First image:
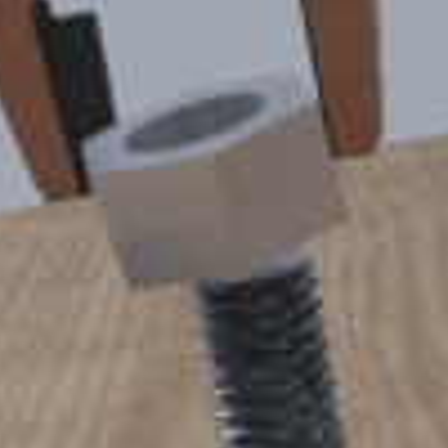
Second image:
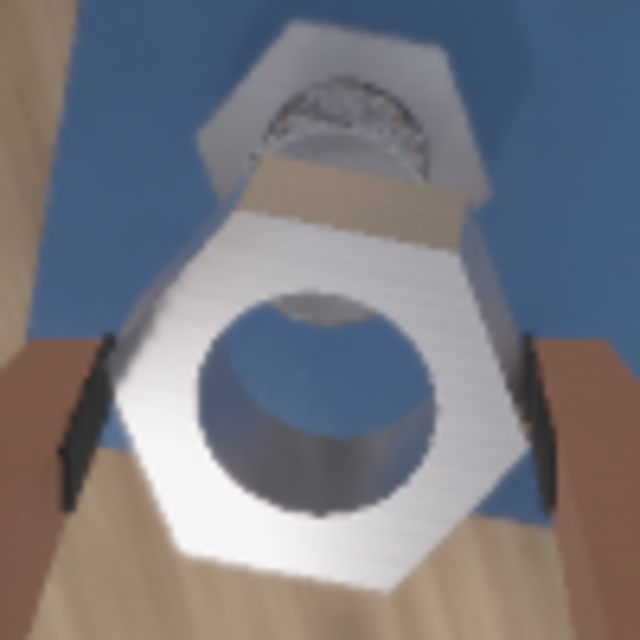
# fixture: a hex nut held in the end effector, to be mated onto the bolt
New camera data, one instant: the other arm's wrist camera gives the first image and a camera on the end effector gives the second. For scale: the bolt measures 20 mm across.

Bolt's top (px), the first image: (250, 259)
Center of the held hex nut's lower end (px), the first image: (231, 234)
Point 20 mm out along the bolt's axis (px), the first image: (226, 125)
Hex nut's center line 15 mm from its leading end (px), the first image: (199, 135)
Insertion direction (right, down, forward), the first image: [0.16, 0.93, 0.32]
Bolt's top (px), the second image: (332, 227)
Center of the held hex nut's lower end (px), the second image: (336, 334)
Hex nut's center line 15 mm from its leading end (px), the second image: (317, 397)
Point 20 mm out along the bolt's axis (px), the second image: (326, 257)
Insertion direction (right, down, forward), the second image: [0.00, -0.18, 0.98]
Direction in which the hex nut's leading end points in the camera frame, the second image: [0.08, -0.35, 0.93]
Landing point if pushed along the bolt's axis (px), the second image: (337, 323)
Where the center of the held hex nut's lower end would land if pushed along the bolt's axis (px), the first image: (238, 273)
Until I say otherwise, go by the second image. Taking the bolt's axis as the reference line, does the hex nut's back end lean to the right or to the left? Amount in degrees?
Left, 5°
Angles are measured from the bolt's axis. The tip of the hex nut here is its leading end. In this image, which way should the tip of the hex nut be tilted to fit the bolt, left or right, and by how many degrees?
Left, 5 degrees
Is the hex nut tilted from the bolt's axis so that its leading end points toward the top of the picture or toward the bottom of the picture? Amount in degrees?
Up, 11°
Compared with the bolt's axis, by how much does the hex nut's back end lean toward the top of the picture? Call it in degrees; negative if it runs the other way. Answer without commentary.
-11
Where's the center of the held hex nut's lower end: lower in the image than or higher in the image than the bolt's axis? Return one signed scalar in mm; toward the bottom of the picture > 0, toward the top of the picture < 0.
9.3
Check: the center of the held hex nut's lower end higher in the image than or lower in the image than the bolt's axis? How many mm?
Lower, 9.3 mm
